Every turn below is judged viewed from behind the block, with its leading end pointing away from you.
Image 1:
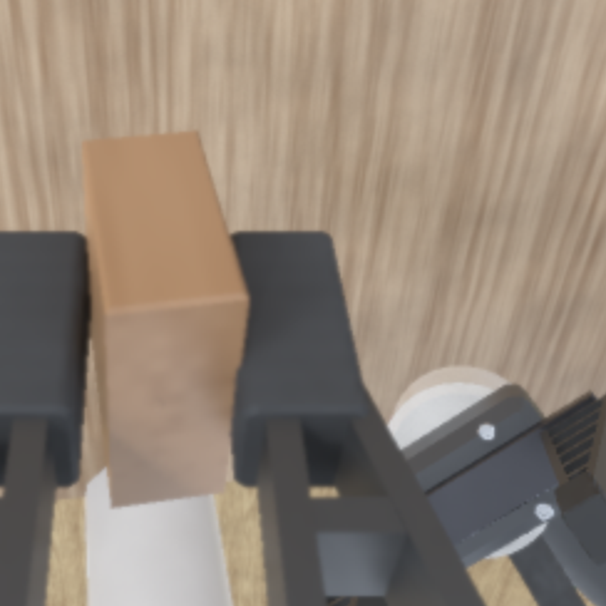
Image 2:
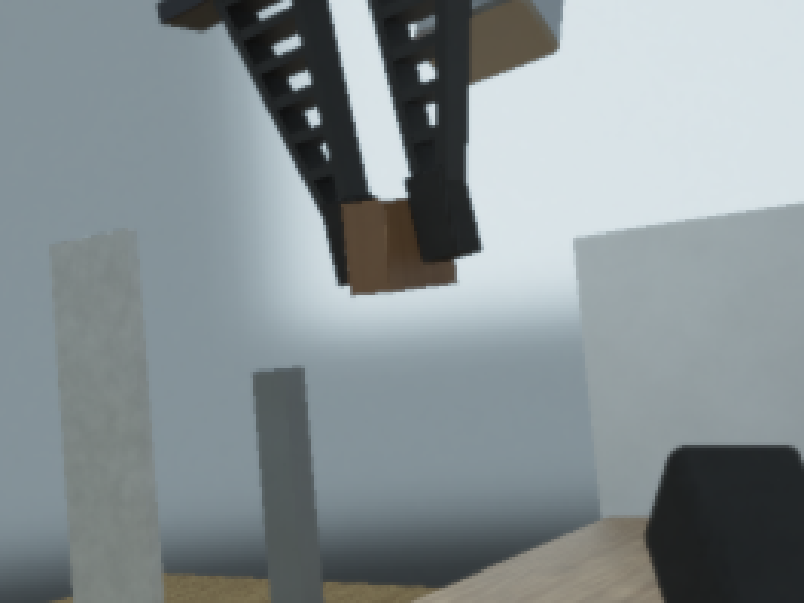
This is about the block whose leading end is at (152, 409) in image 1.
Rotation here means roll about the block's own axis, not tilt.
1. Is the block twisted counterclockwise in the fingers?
Yes
